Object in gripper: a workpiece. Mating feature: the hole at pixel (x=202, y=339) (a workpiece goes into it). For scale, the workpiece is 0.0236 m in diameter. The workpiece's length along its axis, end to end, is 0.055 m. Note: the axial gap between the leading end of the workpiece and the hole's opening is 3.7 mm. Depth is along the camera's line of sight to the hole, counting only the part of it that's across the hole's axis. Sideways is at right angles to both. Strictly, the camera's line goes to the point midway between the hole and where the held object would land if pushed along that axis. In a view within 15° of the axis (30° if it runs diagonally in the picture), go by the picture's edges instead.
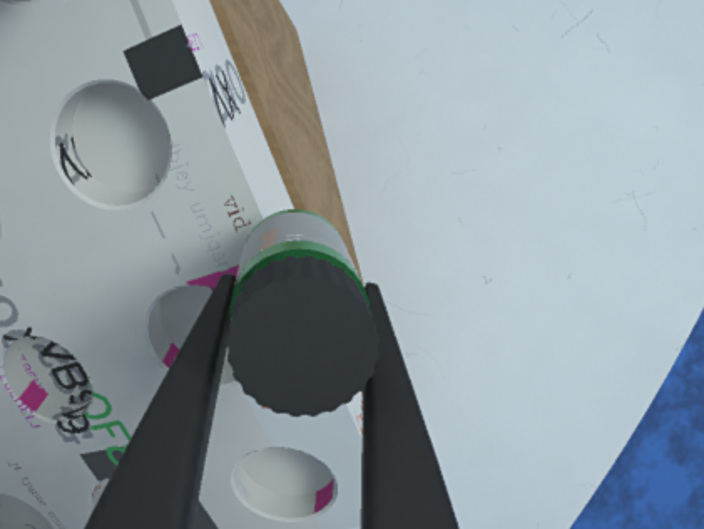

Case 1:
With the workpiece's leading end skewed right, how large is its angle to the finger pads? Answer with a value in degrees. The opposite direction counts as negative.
-5

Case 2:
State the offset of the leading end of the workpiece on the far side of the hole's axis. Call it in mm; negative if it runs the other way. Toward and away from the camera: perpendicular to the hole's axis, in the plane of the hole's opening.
-32.9

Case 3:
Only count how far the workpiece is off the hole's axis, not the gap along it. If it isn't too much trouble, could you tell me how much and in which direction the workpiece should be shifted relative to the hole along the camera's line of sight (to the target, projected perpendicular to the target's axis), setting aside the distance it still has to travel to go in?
32.9 mm away from the camera

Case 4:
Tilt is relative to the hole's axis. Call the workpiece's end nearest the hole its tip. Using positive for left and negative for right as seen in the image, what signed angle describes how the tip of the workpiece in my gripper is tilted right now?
4°

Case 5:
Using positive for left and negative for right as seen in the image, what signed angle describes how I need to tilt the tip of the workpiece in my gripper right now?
-4°

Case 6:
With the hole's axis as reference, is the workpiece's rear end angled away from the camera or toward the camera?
Toward

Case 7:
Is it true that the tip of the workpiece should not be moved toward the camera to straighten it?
No
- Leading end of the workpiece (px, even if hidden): (294, 258)
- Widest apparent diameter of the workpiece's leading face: 85 px
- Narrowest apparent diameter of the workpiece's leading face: 82 px
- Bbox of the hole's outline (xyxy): [147, 287, 259, 386]
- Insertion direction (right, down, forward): [0.06, -0.35, 0.94]
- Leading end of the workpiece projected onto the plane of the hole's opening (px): (296, 252)
